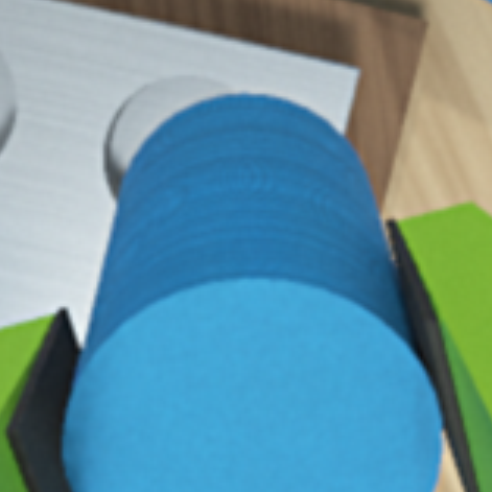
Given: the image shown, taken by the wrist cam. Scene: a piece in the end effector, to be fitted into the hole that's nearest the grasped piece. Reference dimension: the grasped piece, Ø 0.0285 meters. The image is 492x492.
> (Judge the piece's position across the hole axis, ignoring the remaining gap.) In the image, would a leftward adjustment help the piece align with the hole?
Yes
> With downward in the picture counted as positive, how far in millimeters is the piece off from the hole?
-1.6 mm
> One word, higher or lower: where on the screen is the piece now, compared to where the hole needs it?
higher
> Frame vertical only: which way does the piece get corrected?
Toward the bottom
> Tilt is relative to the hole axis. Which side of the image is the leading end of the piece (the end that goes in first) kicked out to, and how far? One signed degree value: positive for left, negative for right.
2°
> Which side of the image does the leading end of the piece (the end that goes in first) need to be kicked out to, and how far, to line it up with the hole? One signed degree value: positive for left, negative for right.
-2°
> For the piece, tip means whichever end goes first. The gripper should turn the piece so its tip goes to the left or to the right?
So the tip goes to the right.
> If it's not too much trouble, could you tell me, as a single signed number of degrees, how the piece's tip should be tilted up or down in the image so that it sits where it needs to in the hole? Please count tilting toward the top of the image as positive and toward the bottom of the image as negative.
-11°
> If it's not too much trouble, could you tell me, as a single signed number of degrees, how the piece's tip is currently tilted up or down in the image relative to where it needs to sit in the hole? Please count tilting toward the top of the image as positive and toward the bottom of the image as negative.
+11°
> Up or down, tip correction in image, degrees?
Down 11°
